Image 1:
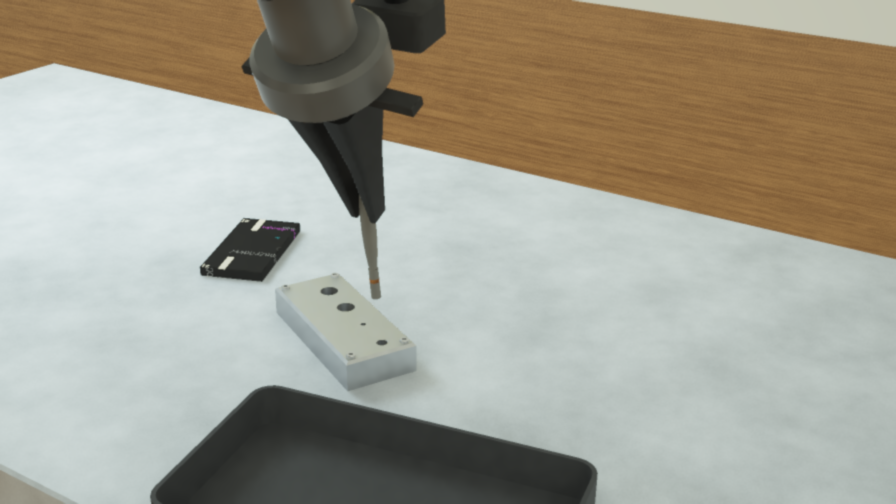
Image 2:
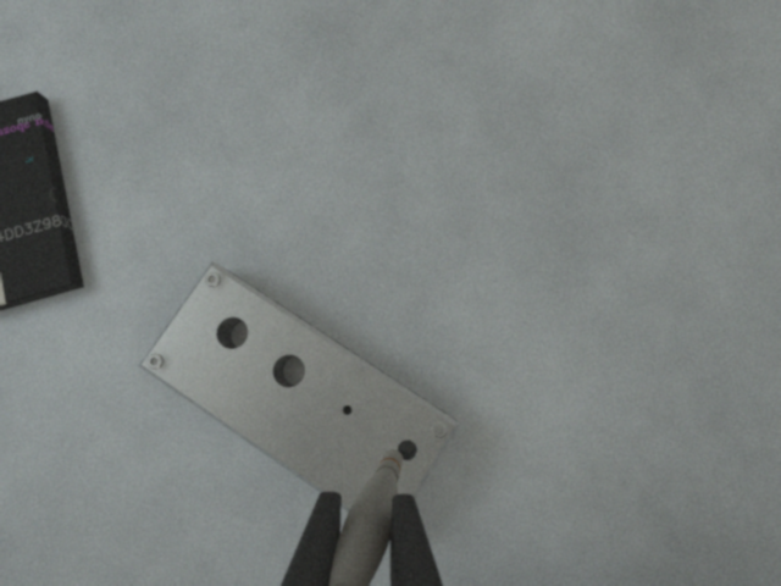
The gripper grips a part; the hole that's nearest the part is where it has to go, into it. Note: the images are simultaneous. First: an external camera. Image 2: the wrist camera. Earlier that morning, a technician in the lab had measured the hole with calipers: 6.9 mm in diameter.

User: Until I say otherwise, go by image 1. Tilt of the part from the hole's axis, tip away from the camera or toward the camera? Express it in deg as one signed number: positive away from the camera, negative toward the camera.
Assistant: 0

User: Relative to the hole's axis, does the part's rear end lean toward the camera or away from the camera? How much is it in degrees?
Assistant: 0 deg

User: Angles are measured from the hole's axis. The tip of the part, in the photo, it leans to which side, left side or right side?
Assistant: right

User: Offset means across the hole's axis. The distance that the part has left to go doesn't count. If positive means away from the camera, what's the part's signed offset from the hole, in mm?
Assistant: +4.1 mm
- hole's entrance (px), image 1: (381, 342)
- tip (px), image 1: (376, 297)
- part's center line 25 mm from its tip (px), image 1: (372, 259)
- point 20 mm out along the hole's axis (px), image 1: (381, 313)
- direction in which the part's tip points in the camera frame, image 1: [0.07, 0.89, 0.44]
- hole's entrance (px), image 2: (407, 450)
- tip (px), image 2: (392, 459)
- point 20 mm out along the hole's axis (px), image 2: (408, 461)
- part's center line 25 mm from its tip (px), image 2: (383, 484)
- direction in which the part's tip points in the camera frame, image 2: [0.09, 0.11, 0.99]
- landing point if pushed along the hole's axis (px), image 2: (394, 444)
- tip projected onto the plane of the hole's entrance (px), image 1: (377, 338)

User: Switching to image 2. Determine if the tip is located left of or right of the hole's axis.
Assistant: left

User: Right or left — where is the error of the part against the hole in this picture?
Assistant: Left

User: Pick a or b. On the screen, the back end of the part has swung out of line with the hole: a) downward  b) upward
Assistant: a

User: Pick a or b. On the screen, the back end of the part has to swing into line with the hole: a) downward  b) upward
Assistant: b
